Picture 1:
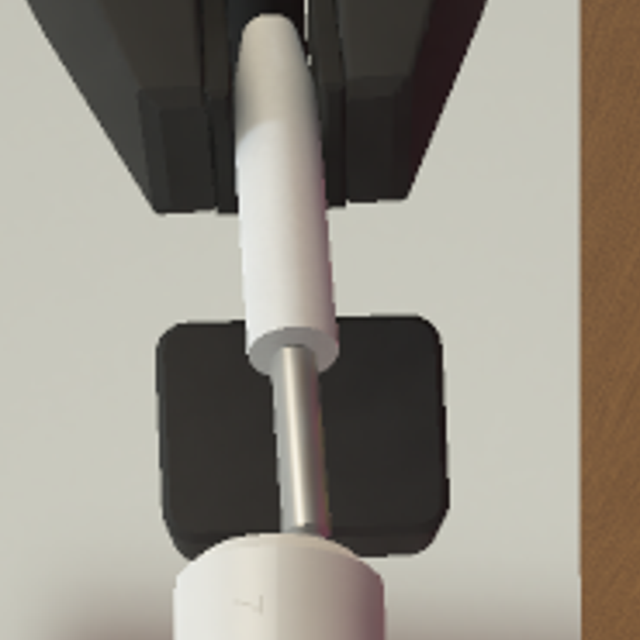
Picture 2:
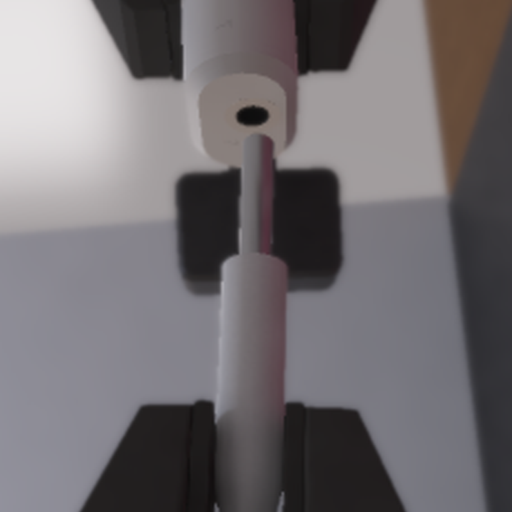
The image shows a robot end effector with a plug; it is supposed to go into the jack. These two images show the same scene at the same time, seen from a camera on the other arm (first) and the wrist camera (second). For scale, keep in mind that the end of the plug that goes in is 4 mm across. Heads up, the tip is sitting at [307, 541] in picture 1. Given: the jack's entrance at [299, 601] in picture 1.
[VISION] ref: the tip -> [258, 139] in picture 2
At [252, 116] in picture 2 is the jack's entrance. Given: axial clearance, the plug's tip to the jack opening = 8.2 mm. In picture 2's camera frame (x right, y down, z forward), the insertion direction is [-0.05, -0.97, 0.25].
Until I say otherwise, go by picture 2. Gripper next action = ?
Tilt the plug's tail end 4.1° right, pivoting on its tip. Shift the plug 1 mm left and 7 mm farther from the camera. Then slide it straight in.
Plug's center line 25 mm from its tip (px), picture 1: [288, 284]
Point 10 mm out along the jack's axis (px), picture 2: [255, 182]
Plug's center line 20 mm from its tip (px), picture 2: [254, 284]
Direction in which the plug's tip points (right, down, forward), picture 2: [0.02, -0.96, 0.27]
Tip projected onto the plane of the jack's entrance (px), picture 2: [255, 83]
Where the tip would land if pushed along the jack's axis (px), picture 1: [307, 633]
